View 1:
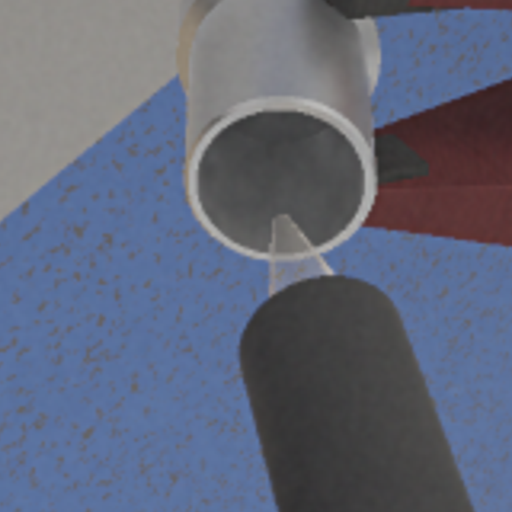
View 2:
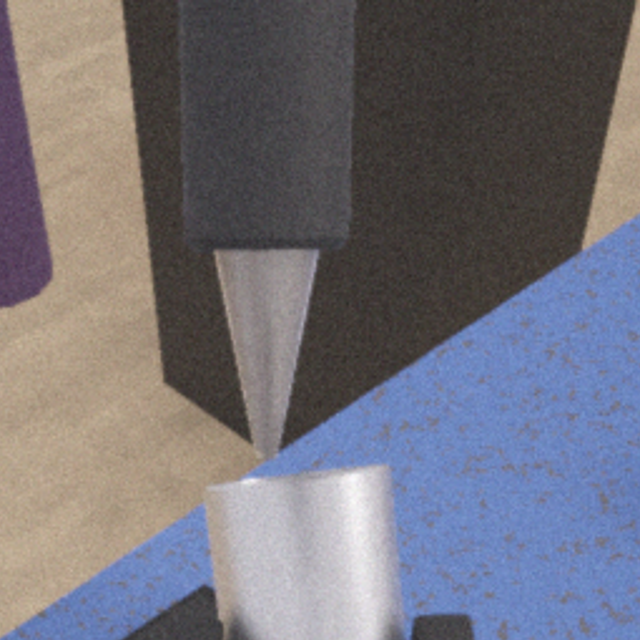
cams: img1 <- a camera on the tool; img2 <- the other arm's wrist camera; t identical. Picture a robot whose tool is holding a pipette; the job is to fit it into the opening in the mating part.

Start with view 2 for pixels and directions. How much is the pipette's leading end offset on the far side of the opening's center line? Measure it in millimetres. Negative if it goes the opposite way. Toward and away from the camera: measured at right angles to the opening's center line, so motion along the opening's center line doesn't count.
-0.9
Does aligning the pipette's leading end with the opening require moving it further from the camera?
yes
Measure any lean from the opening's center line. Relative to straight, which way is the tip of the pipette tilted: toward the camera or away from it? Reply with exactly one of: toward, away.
away
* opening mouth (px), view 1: (280, 185)
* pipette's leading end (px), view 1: (281, 222)
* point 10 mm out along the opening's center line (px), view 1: (281, 246)
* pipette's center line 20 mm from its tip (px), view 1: (318, 338)
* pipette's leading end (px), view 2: (266, 458)
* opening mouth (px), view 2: (295, 475)
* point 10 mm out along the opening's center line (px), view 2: (285, 378)
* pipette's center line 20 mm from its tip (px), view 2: (266, 255)
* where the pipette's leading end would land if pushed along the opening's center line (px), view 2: (268, 478)
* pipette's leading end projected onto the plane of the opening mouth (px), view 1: (281, 210)
